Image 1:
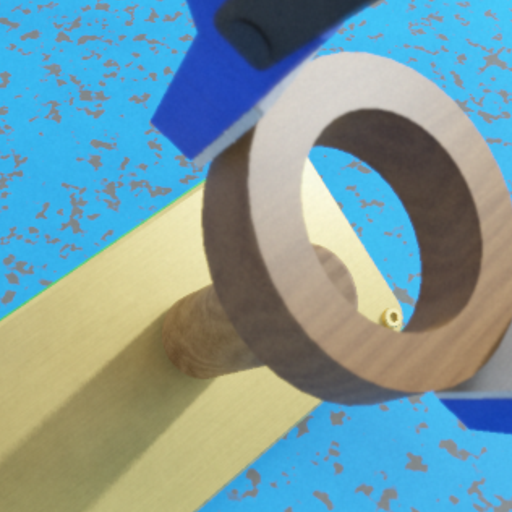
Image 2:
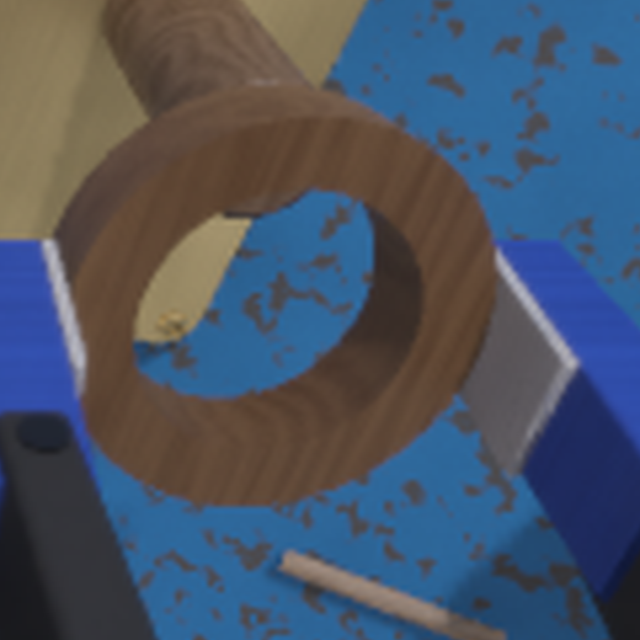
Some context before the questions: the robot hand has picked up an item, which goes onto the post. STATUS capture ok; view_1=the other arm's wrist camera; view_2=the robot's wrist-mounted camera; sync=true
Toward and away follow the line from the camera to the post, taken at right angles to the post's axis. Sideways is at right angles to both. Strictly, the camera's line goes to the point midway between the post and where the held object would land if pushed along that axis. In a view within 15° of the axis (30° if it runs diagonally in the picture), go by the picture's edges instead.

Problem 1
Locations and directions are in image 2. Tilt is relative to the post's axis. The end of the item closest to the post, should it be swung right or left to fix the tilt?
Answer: It should be swung right.
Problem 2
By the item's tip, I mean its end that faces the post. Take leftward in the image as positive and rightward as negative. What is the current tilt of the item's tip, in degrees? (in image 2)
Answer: 6°
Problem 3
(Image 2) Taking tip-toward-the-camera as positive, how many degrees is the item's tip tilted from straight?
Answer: -6 degrees
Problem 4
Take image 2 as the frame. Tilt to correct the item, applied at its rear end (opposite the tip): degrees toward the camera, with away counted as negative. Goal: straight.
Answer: -6°
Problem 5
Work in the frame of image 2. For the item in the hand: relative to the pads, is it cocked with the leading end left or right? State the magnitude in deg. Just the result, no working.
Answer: Left, 2 degrees
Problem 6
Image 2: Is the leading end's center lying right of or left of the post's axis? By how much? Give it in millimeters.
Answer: Left, 9 mm
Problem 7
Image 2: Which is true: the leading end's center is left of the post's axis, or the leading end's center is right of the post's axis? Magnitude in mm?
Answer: Left, 9 mm
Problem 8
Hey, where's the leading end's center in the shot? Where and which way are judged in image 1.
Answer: (340, 248)
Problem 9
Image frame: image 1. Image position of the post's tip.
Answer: (316, 296)
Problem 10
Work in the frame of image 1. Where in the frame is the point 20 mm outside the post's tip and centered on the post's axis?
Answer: (386, 271)
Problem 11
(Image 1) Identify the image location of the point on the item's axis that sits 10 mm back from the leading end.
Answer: (387, 224)
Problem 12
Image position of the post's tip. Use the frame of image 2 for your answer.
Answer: (263, 158)
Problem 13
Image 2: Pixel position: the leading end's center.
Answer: (239, 280)
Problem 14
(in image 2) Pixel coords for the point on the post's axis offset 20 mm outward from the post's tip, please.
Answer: (317, 239)
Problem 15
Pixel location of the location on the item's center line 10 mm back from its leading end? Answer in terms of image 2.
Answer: (271, 318)
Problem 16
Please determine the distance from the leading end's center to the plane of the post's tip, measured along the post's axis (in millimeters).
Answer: 22 mm
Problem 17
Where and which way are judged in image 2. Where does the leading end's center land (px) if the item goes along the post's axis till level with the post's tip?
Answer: (189, 188)
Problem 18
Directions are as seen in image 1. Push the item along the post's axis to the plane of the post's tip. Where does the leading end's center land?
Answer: (267, 279)
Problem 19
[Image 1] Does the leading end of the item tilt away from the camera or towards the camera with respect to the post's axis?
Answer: Towards
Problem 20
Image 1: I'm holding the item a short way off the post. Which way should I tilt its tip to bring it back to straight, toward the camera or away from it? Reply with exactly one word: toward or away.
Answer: away
